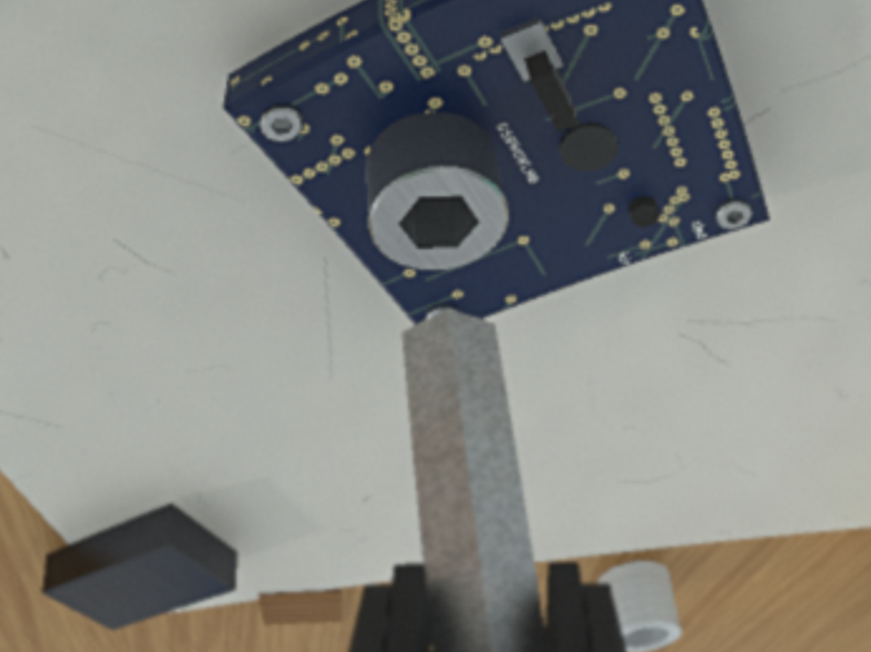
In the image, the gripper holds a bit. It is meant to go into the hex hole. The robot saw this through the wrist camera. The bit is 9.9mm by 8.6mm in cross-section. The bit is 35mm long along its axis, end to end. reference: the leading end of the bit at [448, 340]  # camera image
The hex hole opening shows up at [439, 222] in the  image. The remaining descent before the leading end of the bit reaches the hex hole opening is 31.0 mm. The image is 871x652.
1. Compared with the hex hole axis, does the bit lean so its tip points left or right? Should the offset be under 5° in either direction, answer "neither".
neither
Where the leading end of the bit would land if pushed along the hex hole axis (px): [426, 152]

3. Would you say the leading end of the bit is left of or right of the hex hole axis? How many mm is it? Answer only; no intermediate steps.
Left, 0.5 mm
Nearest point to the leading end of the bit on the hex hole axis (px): [462, 412]
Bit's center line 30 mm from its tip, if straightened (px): [483, 629]

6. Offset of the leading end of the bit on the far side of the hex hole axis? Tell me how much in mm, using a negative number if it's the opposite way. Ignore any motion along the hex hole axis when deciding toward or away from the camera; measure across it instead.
-11.4

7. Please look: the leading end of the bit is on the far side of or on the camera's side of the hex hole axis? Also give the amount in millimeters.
Camera's side, 11.4 mm
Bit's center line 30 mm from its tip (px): [485, 628]
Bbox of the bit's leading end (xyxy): [408, 311, 487, 368]
